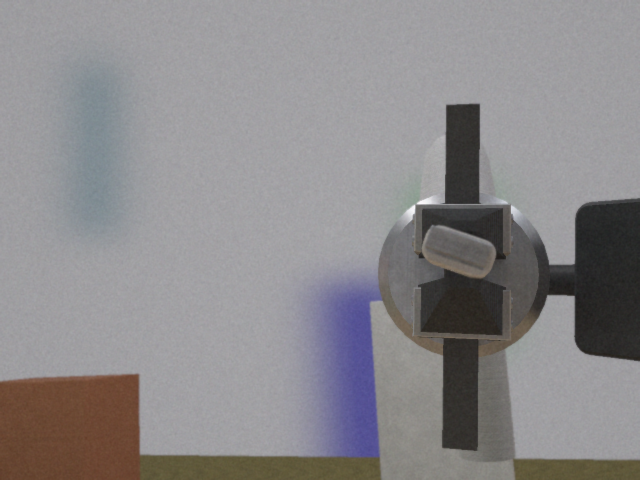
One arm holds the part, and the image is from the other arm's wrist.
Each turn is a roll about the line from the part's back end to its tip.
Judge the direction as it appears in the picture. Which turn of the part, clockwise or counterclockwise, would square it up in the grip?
Counterclockwise
